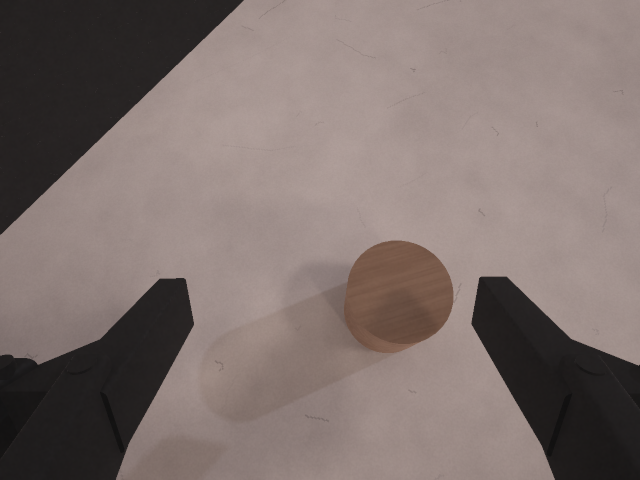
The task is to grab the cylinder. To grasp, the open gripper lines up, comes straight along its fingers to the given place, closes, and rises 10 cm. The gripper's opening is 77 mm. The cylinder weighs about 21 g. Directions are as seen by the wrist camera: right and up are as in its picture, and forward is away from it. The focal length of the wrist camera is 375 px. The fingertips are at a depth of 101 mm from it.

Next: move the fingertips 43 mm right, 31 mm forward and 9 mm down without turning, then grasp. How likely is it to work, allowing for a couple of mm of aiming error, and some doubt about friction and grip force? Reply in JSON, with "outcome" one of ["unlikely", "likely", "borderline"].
{"outcome": "likely"}
